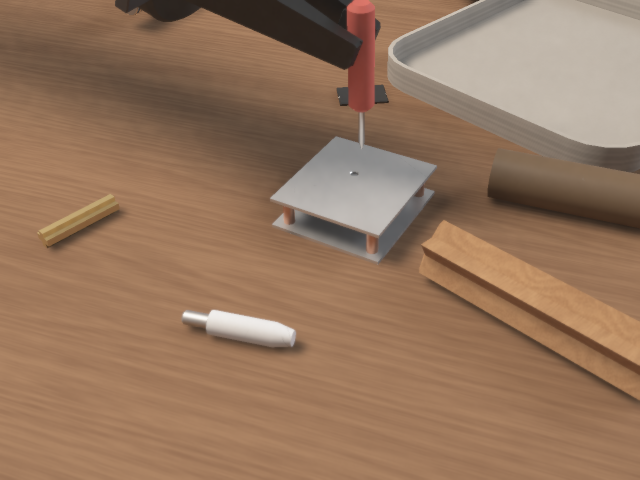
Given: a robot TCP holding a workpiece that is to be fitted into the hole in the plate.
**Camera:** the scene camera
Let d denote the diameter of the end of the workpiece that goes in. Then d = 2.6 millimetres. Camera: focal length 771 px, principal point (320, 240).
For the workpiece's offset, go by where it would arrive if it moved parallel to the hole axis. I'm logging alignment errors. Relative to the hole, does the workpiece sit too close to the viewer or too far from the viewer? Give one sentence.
It sits too close to the viewer.
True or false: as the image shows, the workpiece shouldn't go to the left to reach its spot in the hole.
False
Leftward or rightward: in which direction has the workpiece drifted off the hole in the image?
Rightward
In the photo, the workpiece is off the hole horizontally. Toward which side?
The right side
